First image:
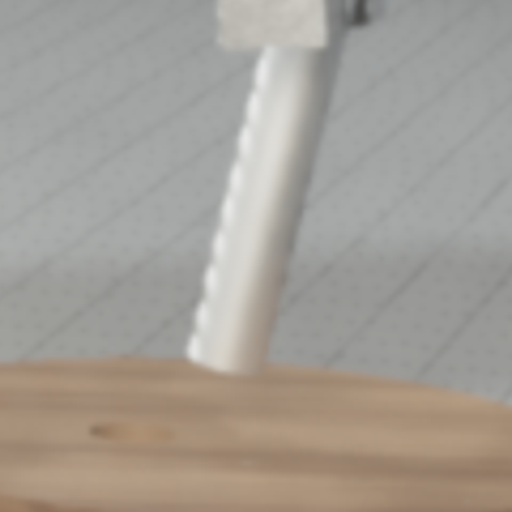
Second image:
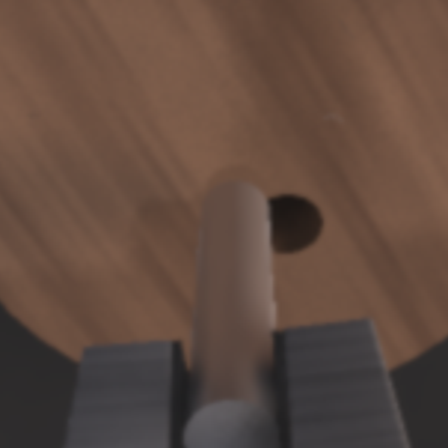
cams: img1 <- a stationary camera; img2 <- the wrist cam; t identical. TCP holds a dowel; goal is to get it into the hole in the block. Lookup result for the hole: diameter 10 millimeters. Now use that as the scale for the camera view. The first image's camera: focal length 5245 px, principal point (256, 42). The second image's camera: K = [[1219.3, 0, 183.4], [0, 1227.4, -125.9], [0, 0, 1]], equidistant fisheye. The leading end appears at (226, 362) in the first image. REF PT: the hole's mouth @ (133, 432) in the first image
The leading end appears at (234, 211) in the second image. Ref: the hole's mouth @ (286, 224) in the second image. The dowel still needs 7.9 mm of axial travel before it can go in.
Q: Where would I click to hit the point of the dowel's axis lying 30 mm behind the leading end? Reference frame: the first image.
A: (289, 106)
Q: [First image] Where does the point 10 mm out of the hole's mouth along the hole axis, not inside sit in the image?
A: (138, 344)
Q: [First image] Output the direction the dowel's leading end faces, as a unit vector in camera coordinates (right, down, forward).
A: [-0.23, 0.95, 0.19]
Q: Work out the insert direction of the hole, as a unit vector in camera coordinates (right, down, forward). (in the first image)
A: [-0.06, 0.99, 0.14]
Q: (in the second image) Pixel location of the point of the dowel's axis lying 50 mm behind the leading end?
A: (232, 437)
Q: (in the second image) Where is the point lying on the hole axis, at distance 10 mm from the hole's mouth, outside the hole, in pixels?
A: (290, 269)
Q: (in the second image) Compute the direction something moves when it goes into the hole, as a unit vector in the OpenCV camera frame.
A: [0.02, -0.33, 0.95]
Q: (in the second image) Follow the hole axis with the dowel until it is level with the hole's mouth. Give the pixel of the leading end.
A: (233, 177)
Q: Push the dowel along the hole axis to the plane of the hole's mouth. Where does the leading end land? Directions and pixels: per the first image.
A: (222, 430)
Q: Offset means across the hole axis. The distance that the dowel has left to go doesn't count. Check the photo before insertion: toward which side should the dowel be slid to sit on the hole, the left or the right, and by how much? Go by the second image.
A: The right, 6.6 mm
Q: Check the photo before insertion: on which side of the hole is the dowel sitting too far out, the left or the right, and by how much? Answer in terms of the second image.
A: The left, 6.6 mm
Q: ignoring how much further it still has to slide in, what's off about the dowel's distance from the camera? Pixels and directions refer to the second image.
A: it's too close
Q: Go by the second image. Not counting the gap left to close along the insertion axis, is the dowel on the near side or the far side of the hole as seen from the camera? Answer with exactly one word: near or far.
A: near
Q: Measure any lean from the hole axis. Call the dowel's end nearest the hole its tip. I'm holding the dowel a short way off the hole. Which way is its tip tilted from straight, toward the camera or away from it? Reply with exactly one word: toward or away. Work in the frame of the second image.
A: away
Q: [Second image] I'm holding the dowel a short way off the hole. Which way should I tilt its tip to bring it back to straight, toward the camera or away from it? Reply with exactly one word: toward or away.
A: toward
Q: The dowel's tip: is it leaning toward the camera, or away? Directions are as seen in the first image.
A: away
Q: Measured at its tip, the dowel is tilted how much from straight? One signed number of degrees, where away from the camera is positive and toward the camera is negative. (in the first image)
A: +3°
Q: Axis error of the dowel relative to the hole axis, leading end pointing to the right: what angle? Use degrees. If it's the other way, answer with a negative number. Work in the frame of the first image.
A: -10
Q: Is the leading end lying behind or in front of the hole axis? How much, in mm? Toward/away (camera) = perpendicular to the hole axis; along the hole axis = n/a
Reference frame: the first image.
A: Behind, 3.7 mm
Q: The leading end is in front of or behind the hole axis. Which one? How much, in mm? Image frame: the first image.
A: Behind, 3.7 mm
